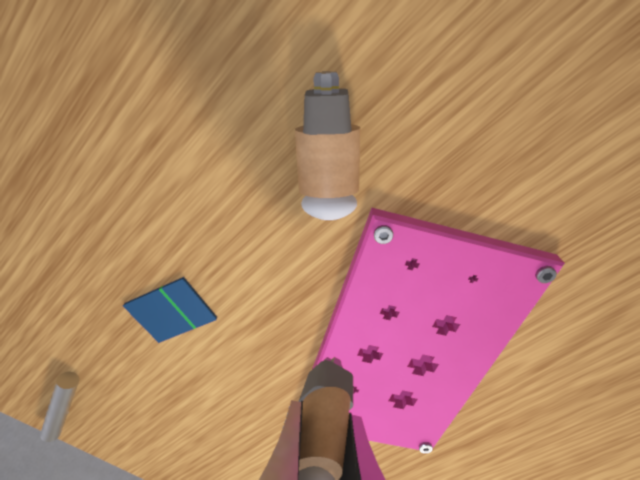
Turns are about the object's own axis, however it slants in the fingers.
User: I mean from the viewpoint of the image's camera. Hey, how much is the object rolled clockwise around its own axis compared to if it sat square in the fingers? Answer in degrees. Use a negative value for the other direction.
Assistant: 16.6
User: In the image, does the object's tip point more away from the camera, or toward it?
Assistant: away
